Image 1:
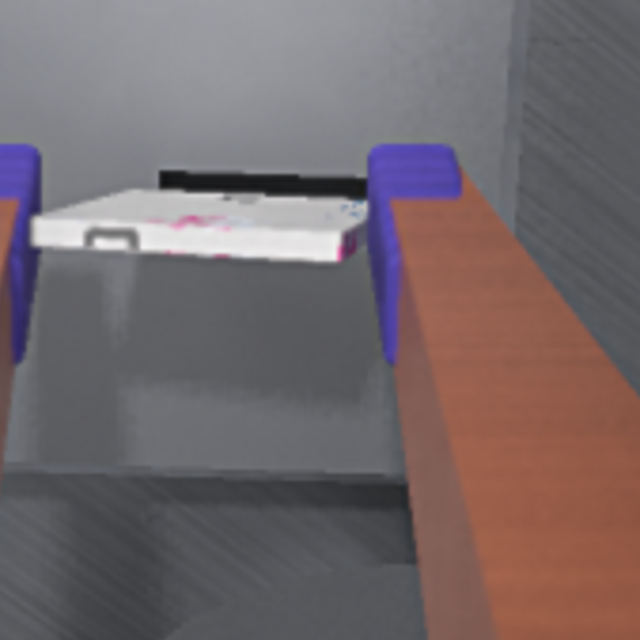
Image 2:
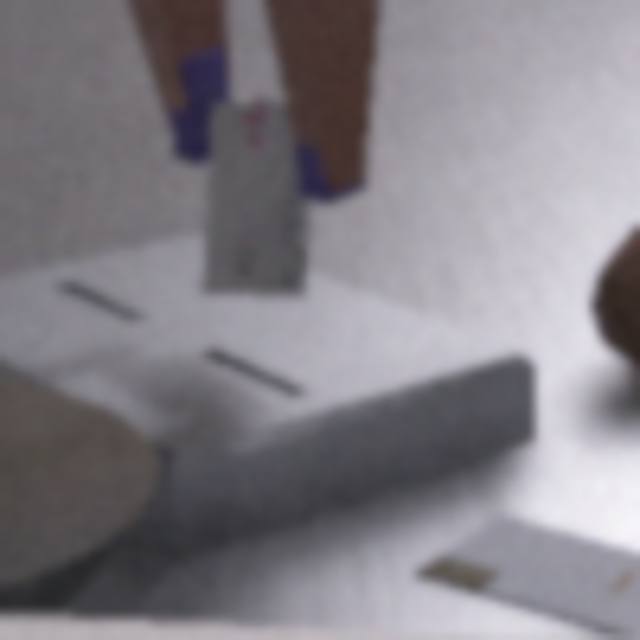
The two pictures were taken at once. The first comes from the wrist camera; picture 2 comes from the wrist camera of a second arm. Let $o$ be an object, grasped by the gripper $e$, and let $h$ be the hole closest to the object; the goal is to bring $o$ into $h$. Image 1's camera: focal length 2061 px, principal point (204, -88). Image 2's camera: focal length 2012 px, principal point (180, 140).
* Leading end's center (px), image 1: (261, 207)
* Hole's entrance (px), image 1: (292, 194)
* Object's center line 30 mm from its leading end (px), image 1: (187, 237)
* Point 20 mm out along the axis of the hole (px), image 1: (302, 272)
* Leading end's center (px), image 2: (252, 295)
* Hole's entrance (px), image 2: (253, 372)
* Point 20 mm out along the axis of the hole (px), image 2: (250, 253)
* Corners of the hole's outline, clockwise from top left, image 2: (197, 353), (216, 348), (312, 392), (292, 397)
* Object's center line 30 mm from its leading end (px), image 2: (263, 111)
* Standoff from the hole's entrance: 11.4 mm
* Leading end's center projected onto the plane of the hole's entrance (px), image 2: (253, 362)
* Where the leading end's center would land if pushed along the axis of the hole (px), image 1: (258, 166)
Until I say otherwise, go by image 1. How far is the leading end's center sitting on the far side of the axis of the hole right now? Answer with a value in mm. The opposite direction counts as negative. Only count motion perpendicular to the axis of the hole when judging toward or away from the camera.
-3.1
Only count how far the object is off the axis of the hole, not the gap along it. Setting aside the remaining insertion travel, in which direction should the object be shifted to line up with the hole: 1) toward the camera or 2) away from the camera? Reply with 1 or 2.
2
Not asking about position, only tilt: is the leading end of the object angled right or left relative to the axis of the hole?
Right
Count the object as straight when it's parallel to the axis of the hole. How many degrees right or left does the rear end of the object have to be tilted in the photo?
11° right.
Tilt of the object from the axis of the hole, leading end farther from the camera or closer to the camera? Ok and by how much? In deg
Farther, 17 degrees
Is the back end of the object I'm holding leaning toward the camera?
Yes.
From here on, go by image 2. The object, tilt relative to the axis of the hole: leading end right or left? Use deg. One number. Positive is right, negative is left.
-4
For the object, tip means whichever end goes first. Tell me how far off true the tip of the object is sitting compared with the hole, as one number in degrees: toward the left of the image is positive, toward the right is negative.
4°
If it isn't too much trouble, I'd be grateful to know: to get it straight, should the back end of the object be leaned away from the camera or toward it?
Toward
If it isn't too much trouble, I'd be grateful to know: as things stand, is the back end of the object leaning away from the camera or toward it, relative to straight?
Away
